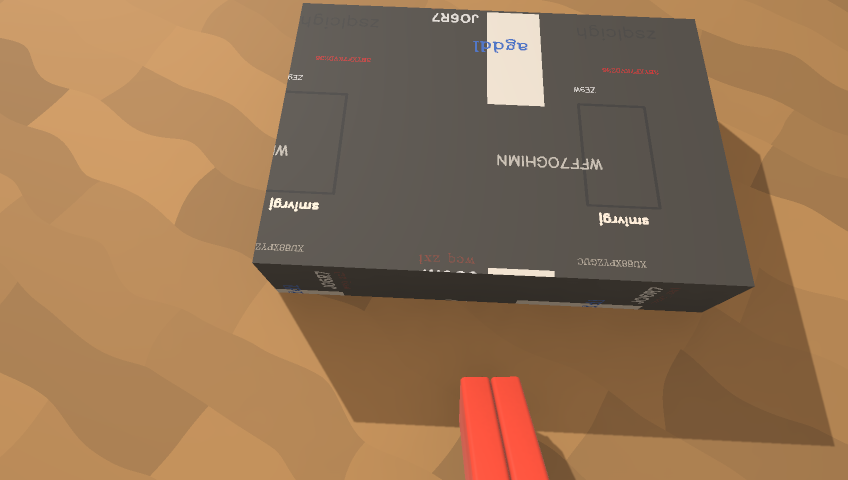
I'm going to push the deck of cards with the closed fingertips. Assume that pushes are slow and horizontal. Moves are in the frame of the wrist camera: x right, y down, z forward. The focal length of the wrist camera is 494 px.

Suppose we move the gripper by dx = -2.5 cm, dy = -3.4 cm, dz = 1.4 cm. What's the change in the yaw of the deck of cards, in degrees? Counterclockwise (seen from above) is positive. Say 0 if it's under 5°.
-20
